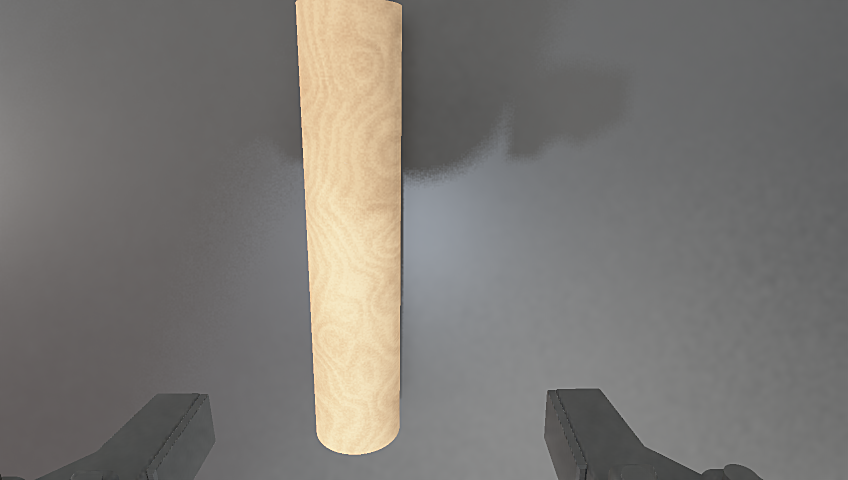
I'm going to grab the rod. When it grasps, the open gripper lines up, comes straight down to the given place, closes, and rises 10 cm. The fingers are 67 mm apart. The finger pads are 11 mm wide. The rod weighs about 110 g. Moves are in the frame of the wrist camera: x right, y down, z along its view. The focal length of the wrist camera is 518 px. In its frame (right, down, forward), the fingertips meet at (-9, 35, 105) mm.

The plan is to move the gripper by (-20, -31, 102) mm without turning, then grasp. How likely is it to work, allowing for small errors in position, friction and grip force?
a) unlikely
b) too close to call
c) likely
c

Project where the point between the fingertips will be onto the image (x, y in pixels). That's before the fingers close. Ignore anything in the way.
(350, 251)

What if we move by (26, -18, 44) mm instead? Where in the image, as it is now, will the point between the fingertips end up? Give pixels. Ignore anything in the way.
(484, 302)
